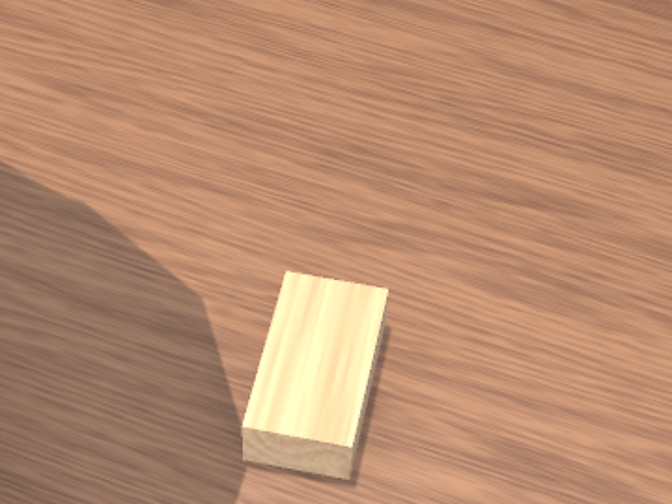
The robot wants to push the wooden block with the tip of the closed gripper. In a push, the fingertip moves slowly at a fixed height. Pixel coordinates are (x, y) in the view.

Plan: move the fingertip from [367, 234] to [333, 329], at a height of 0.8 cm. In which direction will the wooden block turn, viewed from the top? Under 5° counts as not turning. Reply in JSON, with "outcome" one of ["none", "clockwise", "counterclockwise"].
{"outcome": "none"}

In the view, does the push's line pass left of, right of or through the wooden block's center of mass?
Through it

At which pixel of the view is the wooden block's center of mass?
[317, 372]
